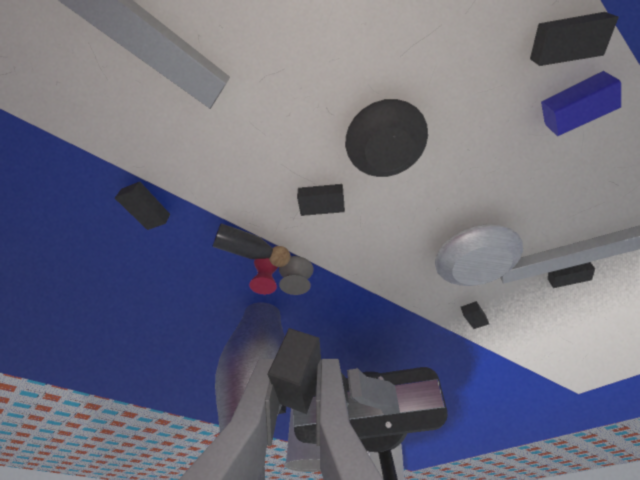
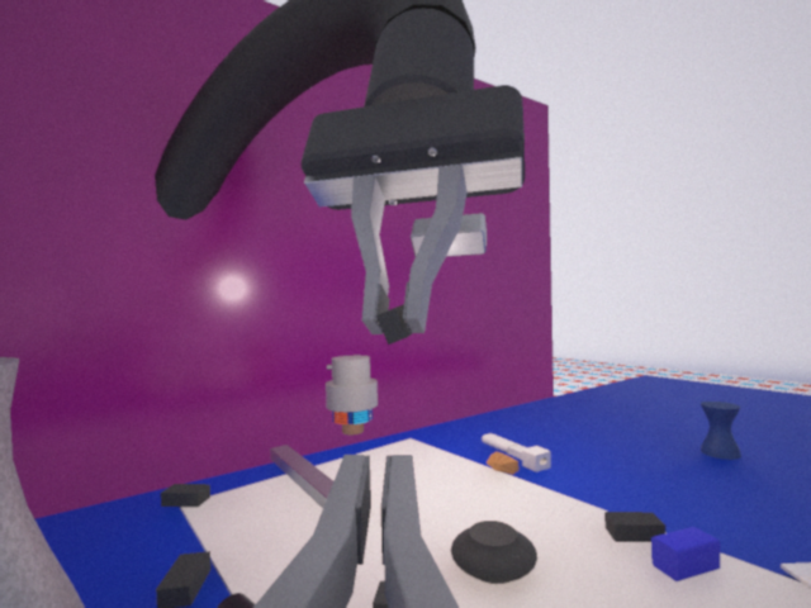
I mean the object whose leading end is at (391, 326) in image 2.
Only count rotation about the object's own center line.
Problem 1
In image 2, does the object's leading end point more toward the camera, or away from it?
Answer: toward

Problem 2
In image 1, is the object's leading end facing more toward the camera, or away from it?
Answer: away

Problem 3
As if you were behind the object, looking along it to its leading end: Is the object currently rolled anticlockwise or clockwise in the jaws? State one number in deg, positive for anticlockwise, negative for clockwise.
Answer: -20
